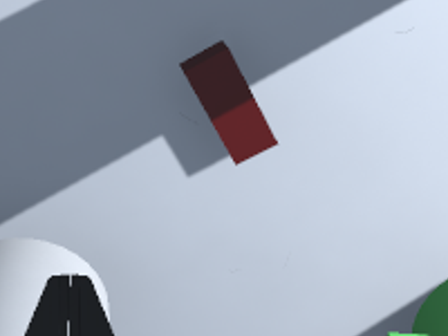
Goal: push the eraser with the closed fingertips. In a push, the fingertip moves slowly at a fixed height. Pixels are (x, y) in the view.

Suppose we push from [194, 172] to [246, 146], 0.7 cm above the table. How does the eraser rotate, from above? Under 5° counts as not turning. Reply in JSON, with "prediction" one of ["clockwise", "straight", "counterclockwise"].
{"prediction": "counterclockwise"}
